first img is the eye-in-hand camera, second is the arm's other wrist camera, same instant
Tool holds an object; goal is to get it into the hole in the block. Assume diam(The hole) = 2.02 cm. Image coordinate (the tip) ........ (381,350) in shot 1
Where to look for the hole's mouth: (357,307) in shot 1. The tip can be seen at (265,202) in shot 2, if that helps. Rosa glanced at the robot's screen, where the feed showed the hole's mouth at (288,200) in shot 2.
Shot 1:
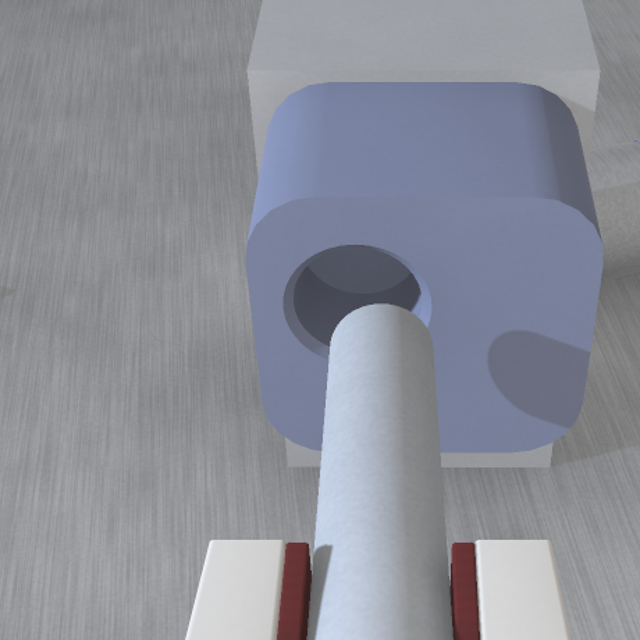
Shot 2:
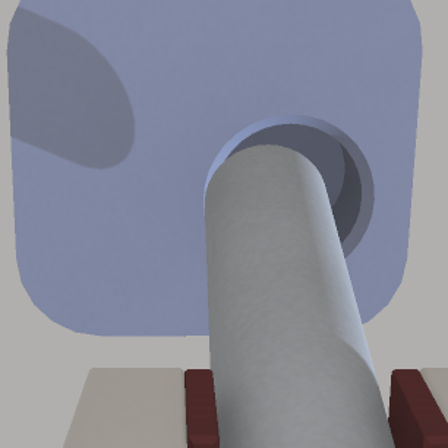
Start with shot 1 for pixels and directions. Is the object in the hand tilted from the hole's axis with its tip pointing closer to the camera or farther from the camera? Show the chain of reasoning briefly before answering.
If it were straight, the object would be seen about 39° from end-on
It's seen about 30° from end-on
Its rear end leans 39 - 30 = 9° closer to the camera, so its tip points farther from the camera
Answer: farther

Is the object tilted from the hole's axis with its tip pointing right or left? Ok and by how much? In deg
1° left

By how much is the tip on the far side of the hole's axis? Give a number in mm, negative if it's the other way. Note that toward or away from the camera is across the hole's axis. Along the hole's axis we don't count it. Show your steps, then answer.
Shot 1: tip at (381,350), hole at (357,307)
Shot 2: tip at (265,202), hole at (288,200)
Let g be the gap along the axis, d the offset away from shot 1's camera, and s the offset to the right in shot 1
s ≈ 4.0 mm
In shot 1 it looks 6.1 mm out along the axis: 0.6 g + 0.8 d - 0.01 s = 6.1
In shot 2 it looks -0.9 mm out along the axis: 0.26 g - 0.86 d - 0.45 s = -0.9
Solving: g = 8.3 mm, d = 1.5 mm
Answer: 1.5

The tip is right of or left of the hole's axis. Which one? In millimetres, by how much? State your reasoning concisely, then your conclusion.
Tip at (381,350), hole at (357,307)
Gap along the axis ≈ 8.3 mm
Pushed straight in, it lands at (382,316)
Its miss has a component of 25.4 px right
Scale that way ≈ 6.4 px/mm
Offset = 25.4 / 6.4 = 4.0 mm
Answer: 4.0 mm right
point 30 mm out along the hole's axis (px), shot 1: (350,439)
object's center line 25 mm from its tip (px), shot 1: (381,442)
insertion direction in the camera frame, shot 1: [0.00, -0.71, 0.70]
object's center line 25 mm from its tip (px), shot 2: (278,291)
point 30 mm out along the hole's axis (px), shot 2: (315,263)
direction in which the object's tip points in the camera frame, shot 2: [0.02, -0.49, 0.87]
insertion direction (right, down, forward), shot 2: [0.00, -0.35, 0.94]
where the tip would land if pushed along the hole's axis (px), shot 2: (260,187)
